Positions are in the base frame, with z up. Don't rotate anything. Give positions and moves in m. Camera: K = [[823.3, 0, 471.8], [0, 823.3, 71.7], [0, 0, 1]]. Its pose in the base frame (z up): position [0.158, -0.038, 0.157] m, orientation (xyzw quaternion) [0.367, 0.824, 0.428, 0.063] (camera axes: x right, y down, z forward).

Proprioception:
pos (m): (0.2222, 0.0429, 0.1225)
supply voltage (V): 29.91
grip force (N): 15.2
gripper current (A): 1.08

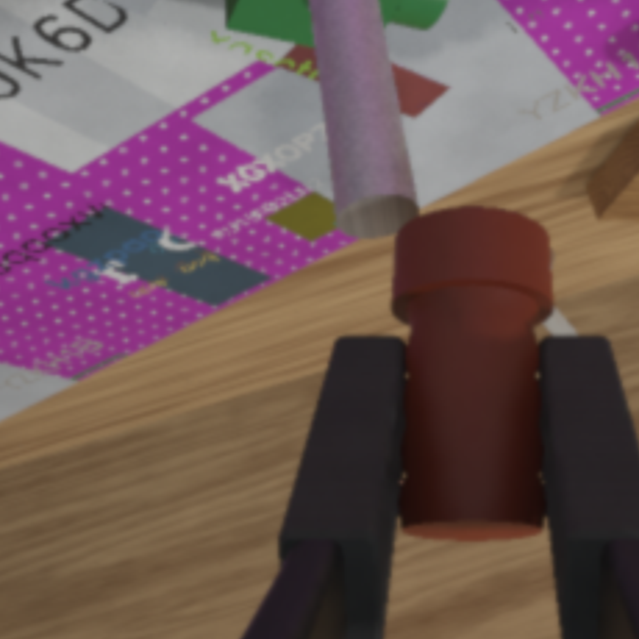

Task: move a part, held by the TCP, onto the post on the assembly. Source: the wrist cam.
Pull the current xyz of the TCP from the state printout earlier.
(0.2222, 0.0429, 0.1225)

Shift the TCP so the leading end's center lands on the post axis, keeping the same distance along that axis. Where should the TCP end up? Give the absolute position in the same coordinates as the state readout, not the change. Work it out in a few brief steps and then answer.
Now at (0.2222, 0.0429, 0.1225)
Move by (0.0068, -0.0098, 0.0000)
x: 0.2222 + 0.0068 = 0.2290
y: 0.0429 - 0.0098 = 0.0331
z: 0.1225 + 0.0000 = 0.1225
Answer: (0.2290, 0.0331, 0.1225)

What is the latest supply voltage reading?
29.91 V
